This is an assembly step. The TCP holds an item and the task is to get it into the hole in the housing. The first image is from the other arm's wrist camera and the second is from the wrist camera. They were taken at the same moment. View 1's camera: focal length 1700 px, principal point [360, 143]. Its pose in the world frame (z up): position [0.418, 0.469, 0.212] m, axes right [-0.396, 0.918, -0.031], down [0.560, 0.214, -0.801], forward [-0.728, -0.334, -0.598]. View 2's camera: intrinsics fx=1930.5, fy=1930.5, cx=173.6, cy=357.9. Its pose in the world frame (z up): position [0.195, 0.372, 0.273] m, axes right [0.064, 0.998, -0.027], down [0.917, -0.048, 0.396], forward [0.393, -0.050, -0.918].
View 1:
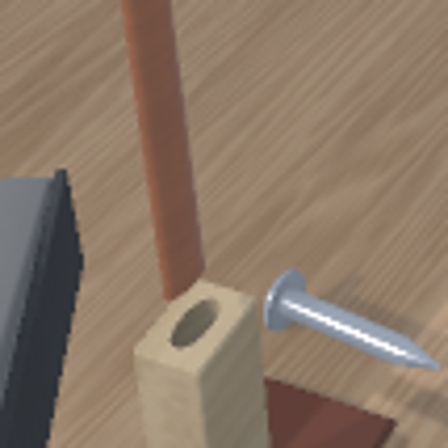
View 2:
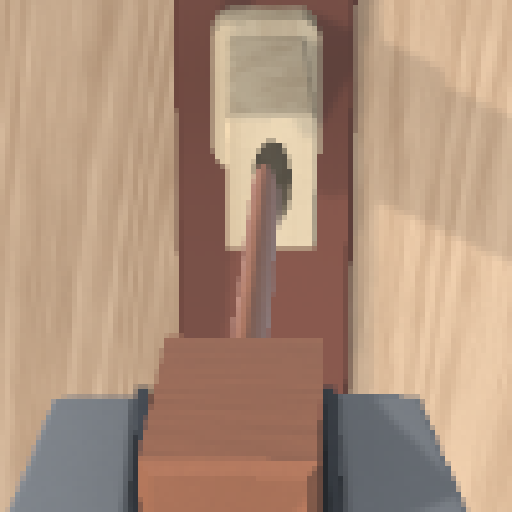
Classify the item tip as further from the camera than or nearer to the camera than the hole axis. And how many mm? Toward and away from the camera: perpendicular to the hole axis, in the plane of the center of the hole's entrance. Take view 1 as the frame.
further, 1 mm

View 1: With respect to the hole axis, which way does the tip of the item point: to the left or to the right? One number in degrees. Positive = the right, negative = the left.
1

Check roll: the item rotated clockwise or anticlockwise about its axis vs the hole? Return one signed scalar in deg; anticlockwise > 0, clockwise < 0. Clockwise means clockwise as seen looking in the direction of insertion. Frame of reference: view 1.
0

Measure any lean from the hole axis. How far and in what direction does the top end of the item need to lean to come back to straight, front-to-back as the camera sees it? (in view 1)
3° toward the camera

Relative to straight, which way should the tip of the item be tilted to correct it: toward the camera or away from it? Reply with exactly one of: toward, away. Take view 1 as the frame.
away

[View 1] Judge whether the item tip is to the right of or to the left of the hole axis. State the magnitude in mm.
left, 1 mm

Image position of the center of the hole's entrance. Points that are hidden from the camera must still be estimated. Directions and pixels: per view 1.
[195, 323]

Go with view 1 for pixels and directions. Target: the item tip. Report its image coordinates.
[184, 280]

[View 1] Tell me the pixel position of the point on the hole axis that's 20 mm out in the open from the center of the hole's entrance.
[182, 211]

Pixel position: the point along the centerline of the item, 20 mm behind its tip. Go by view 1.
[167, 159]

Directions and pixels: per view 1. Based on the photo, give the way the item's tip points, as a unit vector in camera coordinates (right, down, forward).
[0.05, 0.83, 0.55]

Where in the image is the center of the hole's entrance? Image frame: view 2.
[271, 183]

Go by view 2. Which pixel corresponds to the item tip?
[264, 203]

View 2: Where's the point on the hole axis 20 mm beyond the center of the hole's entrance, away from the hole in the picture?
[275, 240]

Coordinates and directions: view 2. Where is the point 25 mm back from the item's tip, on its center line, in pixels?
[257, 270]

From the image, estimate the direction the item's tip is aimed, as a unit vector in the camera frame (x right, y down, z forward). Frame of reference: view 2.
[0.07, -0.36, 0.93]

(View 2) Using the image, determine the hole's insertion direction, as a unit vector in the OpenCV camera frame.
[0.03, -0.40, 0.92]

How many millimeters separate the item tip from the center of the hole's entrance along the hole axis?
7 mm

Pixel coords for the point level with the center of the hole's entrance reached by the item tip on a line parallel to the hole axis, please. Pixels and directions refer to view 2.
[263, 183]

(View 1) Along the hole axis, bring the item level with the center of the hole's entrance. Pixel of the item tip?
[189, 320]
